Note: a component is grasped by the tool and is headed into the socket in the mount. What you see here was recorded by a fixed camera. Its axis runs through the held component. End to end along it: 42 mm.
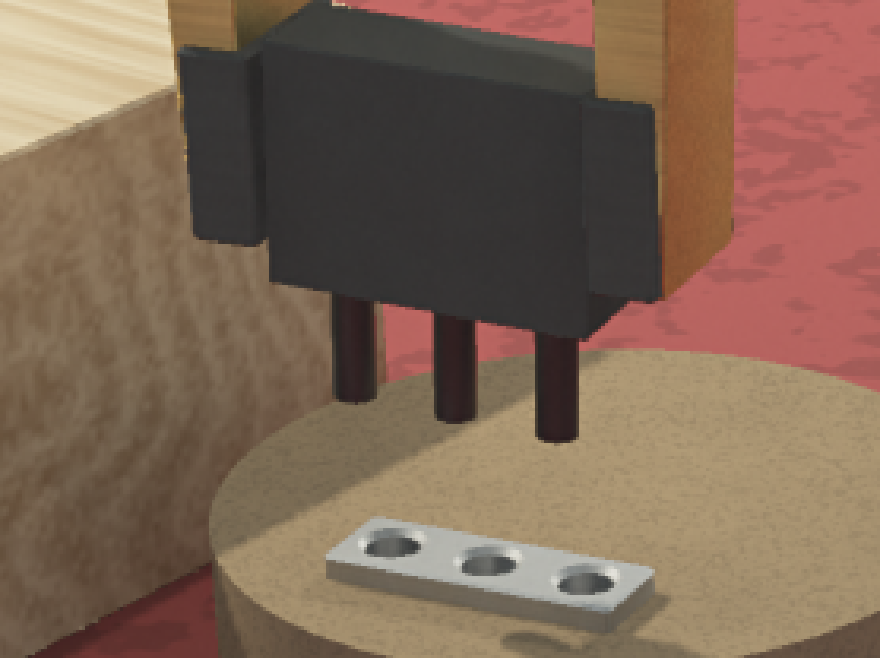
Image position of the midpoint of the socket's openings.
[488, 560]
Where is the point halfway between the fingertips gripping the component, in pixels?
[463, 236]
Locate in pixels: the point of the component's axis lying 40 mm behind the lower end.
[450, 66]
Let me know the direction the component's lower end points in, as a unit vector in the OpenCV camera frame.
[-0.03, 0.89, 0.45]
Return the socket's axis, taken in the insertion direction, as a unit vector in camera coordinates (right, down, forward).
[0.01, 0.90, 0.43]
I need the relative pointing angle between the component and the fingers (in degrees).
2.6°
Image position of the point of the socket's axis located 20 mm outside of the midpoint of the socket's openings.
[479, 393]
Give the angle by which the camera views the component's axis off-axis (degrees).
64.8°
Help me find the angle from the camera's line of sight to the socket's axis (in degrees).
64.5°
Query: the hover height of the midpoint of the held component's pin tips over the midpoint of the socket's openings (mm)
18.7 mm
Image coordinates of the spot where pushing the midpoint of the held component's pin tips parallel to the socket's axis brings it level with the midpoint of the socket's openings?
[464, 571]
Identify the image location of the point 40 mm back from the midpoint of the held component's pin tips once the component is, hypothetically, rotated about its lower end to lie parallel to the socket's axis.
[435, 63]
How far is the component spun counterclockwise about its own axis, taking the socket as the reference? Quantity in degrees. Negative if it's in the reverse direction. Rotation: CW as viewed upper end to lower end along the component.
+3.0
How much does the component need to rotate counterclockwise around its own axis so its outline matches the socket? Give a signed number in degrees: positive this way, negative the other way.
-3.0
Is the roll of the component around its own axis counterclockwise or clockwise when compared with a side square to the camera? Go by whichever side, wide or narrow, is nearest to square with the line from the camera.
clockwise
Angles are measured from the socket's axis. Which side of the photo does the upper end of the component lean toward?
The right.
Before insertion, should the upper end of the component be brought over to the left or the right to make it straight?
left
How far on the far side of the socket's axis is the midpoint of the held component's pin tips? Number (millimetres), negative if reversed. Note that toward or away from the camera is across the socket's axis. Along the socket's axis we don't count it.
-2.3
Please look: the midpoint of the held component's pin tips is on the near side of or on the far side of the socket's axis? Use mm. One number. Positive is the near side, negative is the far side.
+2.3
